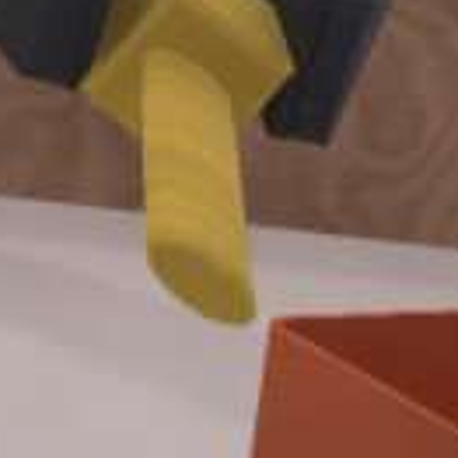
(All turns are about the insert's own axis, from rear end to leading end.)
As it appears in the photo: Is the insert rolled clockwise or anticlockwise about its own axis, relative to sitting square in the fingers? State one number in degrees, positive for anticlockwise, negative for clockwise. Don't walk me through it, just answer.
-24

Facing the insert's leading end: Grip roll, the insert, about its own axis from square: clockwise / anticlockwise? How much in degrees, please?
Clockwise, 24 degrees

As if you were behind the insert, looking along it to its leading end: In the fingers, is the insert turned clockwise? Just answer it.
No
